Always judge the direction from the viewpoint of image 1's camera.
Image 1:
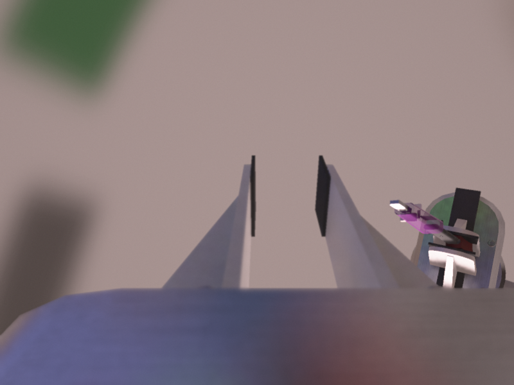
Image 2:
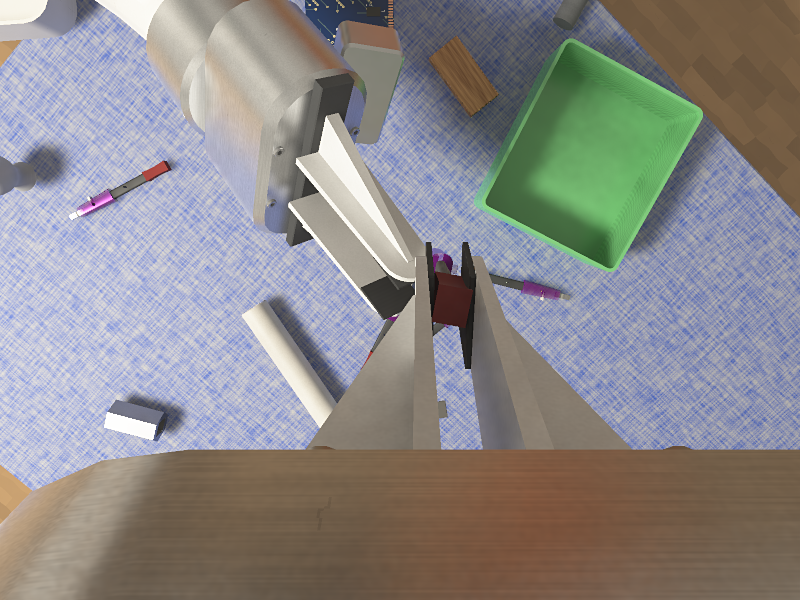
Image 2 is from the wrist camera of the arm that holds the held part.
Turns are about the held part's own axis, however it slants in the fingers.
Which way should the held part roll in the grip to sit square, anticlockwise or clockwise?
clockwise
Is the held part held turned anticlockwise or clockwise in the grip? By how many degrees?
anticlockwise, 11°
